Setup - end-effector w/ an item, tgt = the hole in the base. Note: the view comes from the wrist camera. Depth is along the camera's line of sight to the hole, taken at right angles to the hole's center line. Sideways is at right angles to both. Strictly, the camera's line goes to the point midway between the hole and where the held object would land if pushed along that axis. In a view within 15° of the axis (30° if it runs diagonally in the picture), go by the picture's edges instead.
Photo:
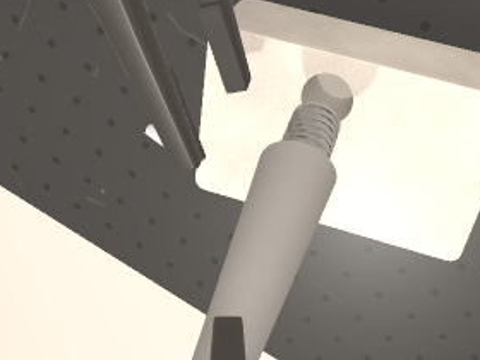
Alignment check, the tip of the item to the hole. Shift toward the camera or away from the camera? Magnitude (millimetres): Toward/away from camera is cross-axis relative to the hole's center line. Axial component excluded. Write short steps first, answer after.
Leading end at (316, 120), hole at (326, 99)
Gap along the axis ≈ 13.9 mm
Pushed straight in, it lands at (327, 102)
Its miss has a component of 2.1 px away from the camera
Scale that way ≈ 2.92 px/mm
Offset = 2.1 / 2.92 = 0.7 mm
=> toward, 0.7 mm
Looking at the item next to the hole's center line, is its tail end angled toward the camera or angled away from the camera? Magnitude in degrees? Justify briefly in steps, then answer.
Leading end at (316, 120)
50 mm back along its center line: (269, 244)
If it were straight, that would be at (270, 200)
The difference has a component of 43.1 px away from the camera
At about 3.01 px/mm, that's 43.1 / 3.01 = 14.3 mm
Its tail end leans asin(14.3 / 50) = 17° that way, so its leading end points toward the camera
=> away, 17 degrees
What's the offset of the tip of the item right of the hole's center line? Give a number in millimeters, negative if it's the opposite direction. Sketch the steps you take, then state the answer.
Leading end at (316, 120), hole at (326, 99)
Gap along the axis ≈ 13.9 mm
Pushed straight in, it lands at (327, 102)
Its miss has a component of 2.1 px right
Scale that way ≈ 3.09 px/mm
Offset = 2.1 / 3.09 = 0.7 mm
=> 0.7
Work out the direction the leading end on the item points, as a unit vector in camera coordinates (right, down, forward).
[0.32, -0.83, 0.46]
